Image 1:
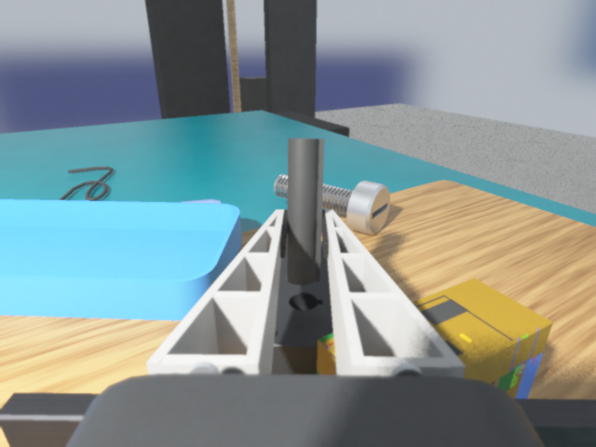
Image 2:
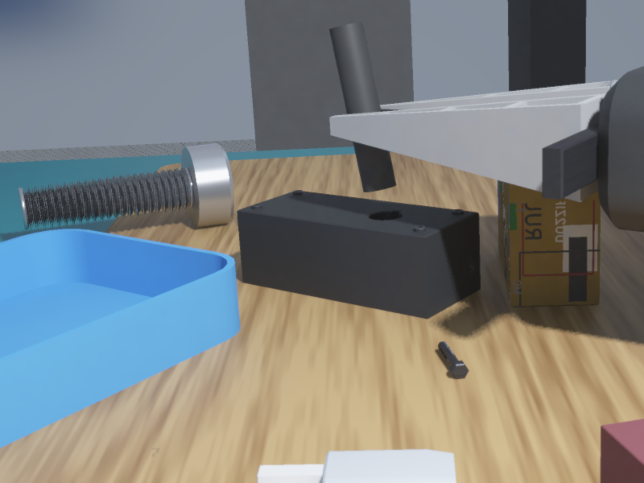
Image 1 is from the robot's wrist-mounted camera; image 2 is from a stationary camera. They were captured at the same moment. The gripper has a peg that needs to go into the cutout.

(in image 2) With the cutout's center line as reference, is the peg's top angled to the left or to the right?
Left
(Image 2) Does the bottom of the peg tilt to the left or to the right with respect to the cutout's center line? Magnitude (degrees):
9.1 degrees right
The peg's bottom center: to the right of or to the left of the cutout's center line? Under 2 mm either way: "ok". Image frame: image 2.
ok
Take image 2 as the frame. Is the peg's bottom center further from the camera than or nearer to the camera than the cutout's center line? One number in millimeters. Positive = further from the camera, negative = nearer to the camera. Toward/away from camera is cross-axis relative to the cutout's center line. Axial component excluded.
-0.5
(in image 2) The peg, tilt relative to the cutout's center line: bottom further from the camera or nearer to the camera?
Nearer
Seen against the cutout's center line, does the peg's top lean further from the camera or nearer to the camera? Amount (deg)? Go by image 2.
7.0 degrees further
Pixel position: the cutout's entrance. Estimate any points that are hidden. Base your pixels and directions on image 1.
(303, 301)
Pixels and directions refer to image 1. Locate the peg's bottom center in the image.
(300, 279)
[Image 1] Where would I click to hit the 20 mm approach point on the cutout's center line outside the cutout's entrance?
(303, 260)
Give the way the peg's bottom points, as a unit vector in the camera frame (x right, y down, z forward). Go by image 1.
[-0.02, 0.97, 0.23]
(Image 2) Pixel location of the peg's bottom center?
(379, 188)
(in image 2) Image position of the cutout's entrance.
(385, 215)
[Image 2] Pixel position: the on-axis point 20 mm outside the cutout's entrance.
(382, 161)
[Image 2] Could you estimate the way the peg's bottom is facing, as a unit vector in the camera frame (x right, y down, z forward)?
[0.21, 0.97, 0.14]
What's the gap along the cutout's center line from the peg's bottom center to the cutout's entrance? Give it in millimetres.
10.2 mm
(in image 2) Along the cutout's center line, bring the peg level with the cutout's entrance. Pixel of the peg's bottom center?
(381, 216)
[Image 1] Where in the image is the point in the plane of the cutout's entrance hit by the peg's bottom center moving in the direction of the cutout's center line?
(300, 299)
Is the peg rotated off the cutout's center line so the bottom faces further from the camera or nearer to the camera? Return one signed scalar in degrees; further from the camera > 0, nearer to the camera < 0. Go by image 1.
-11.4
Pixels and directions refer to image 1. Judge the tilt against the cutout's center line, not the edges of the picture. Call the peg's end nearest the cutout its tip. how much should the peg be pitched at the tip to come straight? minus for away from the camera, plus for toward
-11.4°
